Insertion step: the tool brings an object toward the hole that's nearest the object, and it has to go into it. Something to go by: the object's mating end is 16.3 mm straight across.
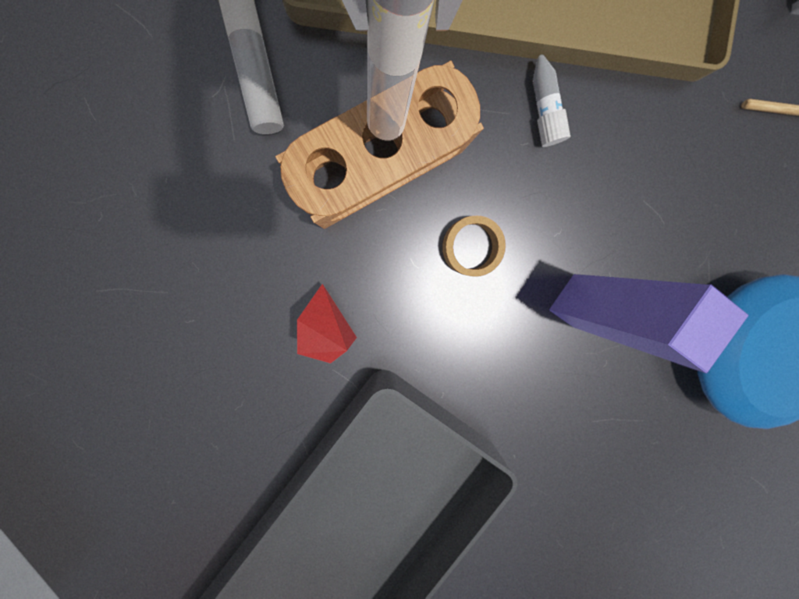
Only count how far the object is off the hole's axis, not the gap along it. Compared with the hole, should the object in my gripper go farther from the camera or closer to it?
It should go closer to the camera.

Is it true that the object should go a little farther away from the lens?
No

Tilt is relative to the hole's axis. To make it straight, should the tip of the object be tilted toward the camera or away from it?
The tip should be tilted 6.1° away from the camera.
